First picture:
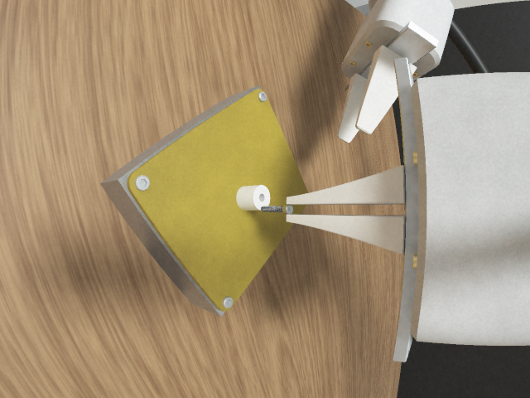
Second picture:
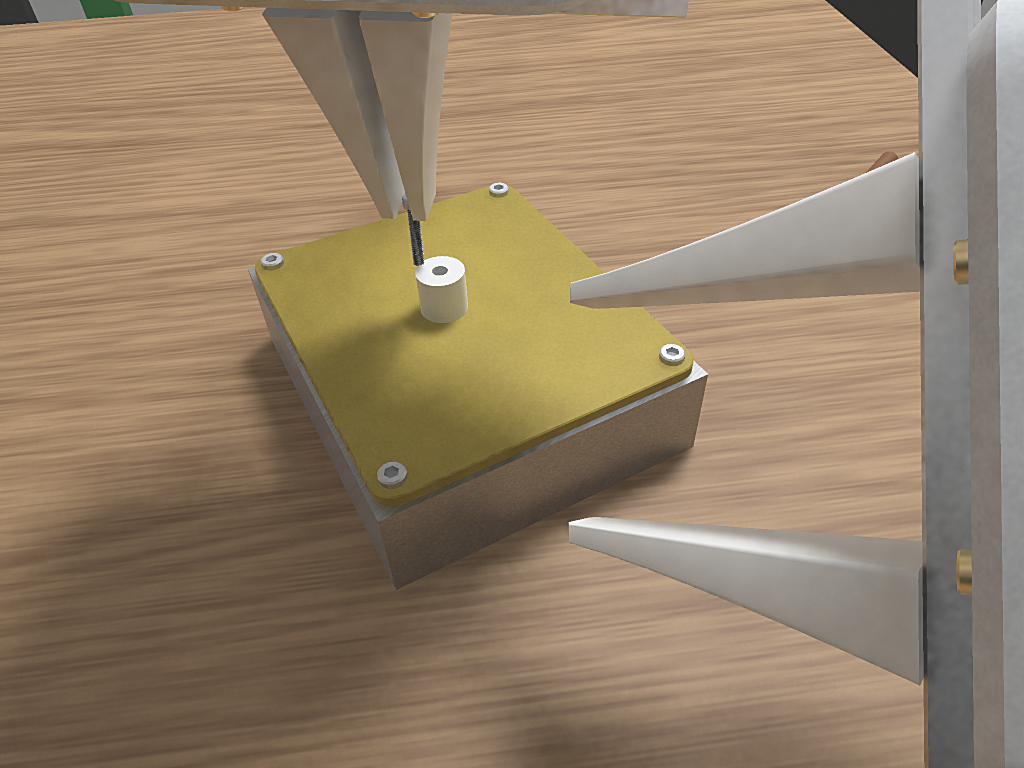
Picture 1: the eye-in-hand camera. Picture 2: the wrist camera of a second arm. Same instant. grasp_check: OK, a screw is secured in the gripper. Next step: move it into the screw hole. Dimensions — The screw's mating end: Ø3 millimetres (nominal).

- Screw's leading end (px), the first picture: (262,208)
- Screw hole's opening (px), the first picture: (261,197)
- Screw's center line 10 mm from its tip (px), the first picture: (276,209)
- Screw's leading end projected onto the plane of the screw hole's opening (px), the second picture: (419,267)
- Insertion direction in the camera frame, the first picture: [-0.75, 0.01, 0.66]
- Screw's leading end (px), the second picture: (418,263)
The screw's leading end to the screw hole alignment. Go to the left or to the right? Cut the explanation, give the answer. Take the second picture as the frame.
Right
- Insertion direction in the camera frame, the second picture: [0.03, 0.71, 0.70]
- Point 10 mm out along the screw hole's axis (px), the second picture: (435,238)
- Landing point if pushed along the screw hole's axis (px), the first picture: (260,208)
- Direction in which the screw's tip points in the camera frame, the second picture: [0.02, 0.78, 0.62]
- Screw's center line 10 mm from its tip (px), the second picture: (415,228)
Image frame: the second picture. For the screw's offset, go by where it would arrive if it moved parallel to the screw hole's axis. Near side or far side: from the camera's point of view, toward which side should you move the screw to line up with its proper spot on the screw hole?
Near side
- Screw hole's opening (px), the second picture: (439,270)
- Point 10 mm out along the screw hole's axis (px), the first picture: (277,197)
